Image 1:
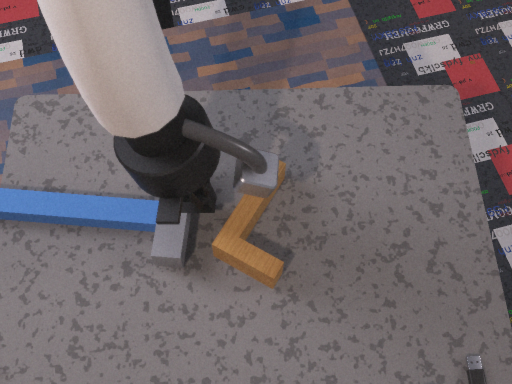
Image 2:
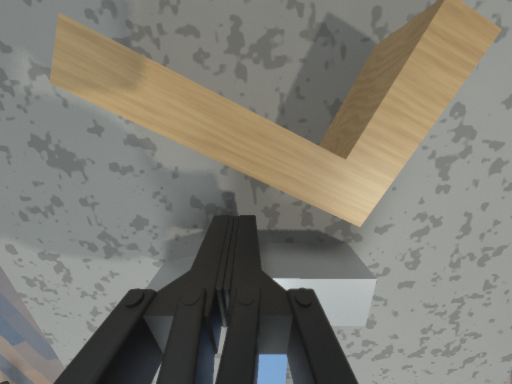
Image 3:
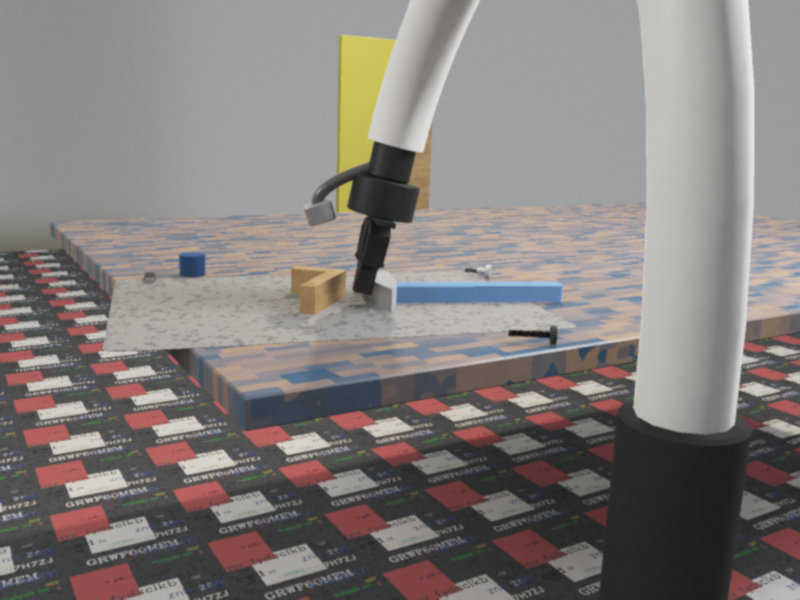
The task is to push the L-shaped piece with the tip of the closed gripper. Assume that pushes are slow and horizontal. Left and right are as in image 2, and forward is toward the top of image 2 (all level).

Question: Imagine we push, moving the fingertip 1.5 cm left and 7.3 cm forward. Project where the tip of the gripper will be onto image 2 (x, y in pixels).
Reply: [188, 57]

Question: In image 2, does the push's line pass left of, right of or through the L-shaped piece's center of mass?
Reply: Left of it

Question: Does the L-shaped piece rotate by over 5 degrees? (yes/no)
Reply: yes
